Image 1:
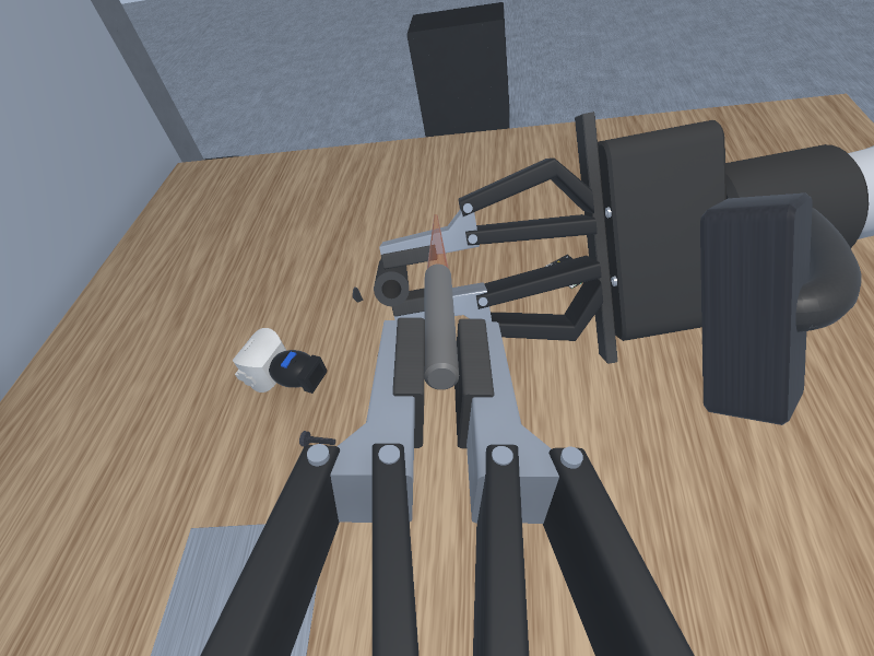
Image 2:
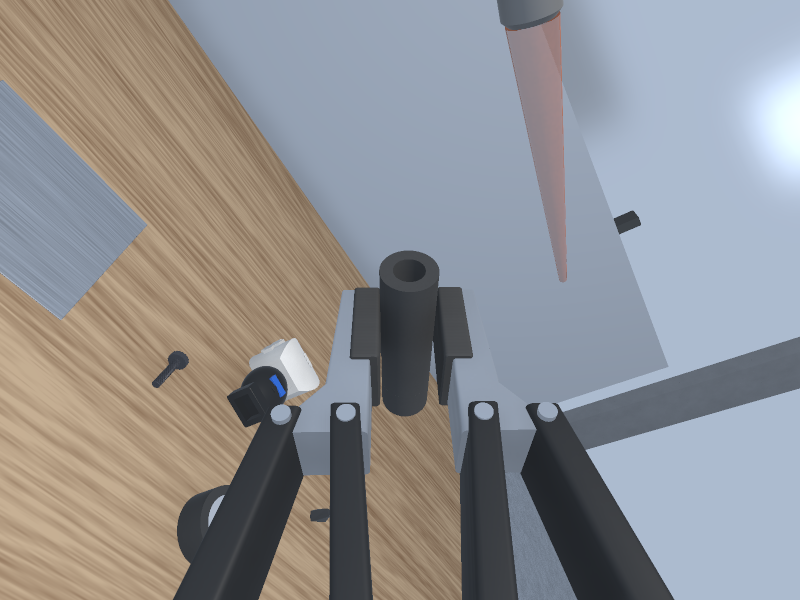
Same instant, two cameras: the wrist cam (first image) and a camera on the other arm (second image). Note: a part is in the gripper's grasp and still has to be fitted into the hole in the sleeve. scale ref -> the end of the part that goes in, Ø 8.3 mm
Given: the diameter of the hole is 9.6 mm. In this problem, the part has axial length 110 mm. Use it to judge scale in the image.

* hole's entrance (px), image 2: (409, 270)
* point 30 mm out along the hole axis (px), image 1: (390, 302)
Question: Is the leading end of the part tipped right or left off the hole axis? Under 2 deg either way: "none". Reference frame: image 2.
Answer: right
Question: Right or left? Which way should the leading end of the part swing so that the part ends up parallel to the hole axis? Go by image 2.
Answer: left
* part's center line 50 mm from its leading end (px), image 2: (534, 39)
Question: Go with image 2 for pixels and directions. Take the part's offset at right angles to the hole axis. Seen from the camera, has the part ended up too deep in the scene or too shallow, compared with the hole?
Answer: Too shallow
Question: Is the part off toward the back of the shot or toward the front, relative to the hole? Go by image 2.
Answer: Toward the front
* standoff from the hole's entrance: 22.0 mm
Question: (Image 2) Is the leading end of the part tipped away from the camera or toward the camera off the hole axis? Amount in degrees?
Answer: toward, 2 deg
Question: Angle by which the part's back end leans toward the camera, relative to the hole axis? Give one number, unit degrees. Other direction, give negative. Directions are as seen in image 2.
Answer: -2
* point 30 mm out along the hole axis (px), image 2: (412, 180)
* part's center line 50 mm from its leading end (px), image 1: (437, 270)
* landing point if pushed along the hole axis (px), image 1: (432, 212)
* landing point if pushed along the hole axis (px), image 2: (540, 342)
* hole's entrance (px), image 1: (391, 289)
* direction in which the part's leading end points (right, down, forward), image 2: [0.30, 0.73, 0.62]
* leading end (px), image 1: (435, 215)
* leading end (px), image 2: (563, 279)
